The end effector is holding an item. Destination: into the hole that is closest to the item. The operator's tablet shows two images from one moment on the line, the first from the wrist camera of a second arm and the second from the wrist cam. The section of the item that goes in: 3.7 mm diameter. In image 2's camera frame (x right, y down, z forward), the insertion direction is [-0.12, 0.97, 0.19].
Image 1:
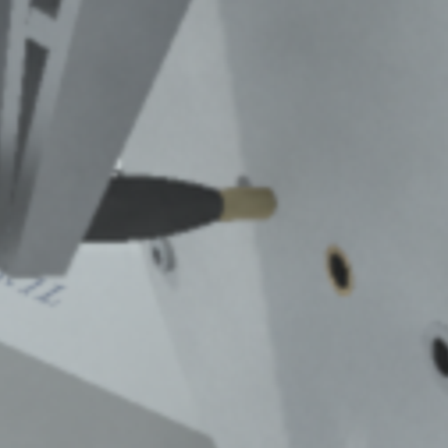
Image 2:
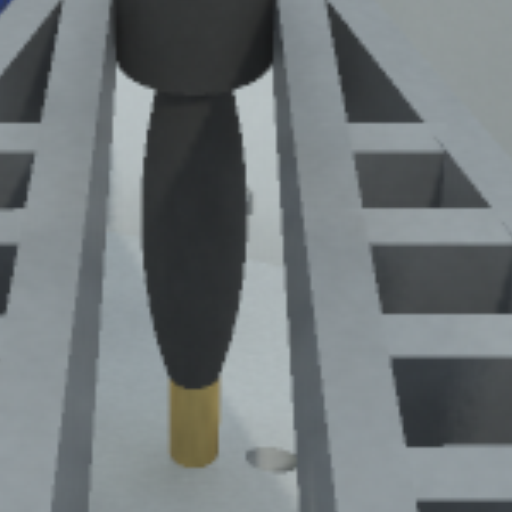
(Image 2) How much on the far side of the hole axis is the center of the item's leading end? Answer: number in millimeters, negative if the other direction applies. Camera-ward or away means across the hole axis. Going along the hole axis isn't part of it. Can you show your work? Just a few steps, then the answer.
Image 2: tip at [194, 451], hole at [272, 459]
Image 1: tip at [266, 203], hole at [245, 192]
Let g be the gap along the axis, d the offset away from image 2's camera, and s the offset to the right in image 2
s ≈ -5.9 mm
In image 2 it looks -0.3 mm out along the axis: 0.91 g + 0.42 d + 0.01 s = -0.3
In image 1 it looks 1.8 mm across the axis (down is positive): 0.82 d - 0.58 s = 1.8
Solving: g = 0.6 mm, d = -2.0 mm
=> -2.0
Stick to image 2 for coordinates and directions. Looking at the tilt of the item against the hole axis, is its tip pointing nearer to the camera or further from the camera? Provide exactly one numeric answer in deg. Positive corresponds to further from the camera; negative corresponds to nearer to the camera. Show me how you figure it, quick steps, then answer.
If it were straight, the item would be seen about 65° from end-on
It's seen about 48° from end-on
Its back end leans 65 - 48 = 17° nearer to the camera, so its tip points further from the camera
=> 17
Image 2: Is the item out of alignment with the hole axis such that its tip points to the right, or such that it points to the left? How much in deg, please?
Right, 5°
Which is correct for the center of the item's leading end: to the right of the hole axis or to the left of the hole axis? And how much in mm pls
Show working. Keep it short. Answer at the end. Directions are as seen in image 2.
Tip at [194, 451], hole at [272, 459]
Gap along the axis ≈ 0.7 mm
Pushed straight in, it lands at [192, 460]
Its miss has a component of 78.8 px to the left
Scale that way ≈ 13.29 px/mm
Offset = 78.8 / 13.29 = 5.9 mm
=> Left, 5.9 mm
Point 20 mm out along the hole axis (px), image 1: [89, 238]
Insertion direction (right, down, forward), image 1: [0.88, -0.31, 0.35]
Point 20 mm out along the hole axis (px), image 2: [305, 207]
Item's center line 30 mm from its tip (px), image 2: [194, 107]
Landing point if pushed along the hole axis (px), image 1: [272, 201]
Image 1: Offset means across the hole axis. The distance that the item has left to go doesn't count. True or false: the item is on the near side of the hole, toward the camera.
True
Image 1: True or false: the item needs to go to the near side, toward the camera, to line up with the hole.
False
